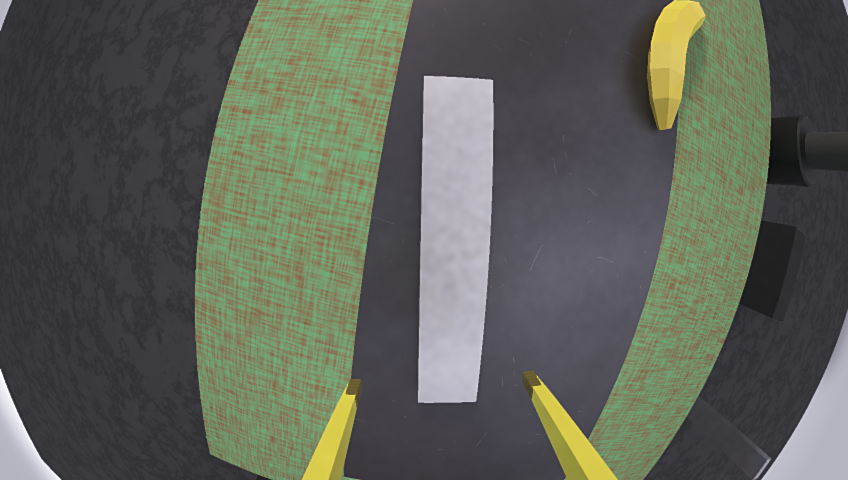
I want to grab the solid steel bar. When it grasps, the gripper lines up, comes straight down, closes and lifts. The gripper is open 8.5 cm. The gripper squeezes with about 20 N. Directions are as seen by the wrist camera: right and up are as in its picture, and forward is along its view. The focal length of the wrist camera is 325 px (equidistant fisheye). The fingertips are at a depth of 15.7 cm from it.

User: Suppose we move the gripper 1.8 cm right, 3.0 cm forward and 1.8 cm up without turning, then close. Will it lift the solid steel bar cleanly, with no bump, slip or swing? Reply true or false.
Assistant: false

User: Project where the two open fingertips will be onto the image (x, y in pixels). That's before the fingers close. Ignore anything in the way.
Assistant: (399, 337) and (537, 329)

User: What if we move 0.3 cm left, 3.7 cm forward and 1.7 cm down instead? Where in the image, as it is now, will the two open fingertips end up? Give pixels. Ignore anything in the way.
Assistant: (368, 383) and (499, 378)

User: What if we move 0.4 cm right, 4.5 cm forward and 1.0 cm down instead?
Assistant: (381, 369) and (508, 363)
